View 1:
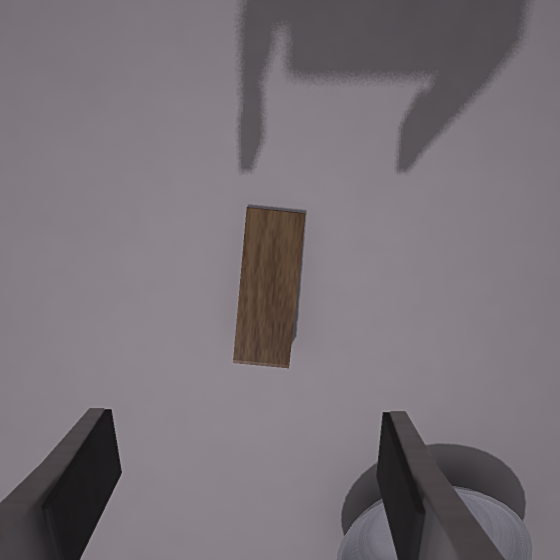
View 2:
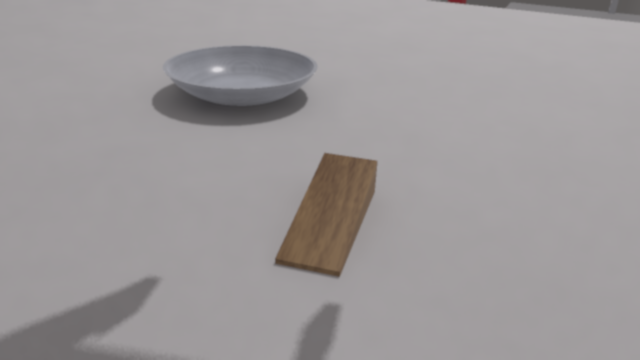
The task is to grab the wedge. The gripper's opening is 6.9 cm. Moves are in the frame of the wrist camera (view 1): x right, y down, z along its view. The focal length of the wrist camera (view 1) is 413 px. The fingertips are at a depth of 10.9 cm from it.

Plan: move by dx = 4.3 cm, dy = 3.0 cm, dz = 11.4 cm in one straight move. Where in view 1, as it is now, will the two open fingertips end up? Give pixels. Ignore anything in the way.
[279, 415] and [407, 416]

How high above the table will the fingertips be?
3.5 cm

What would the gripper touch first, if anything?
Nothing

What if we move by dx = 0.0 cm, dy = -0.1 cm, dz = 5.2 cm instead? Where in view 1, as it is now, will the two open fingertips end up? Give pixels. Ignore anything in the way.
[169, 385] and [346, 387]

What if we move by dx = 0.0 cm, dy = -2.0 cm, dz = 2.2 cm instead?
[144, 352] and [362, 354]

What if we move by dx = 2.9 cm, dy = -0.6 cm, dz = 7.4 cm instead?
[249, 363] and [405, 364]

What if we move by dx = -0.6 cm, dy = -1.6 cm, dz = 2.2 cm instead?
[127, 363] and [344, 364]

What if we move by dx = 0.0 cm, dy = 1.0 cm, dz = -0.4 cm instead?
[111, 486] and [383, 489]

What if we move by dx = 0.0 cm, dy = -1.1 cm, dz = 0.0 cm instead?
[117, 401] and [379, 403]

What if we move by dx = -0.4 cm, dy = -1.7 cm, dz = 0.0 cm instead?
[101, 377] and [362, 380]
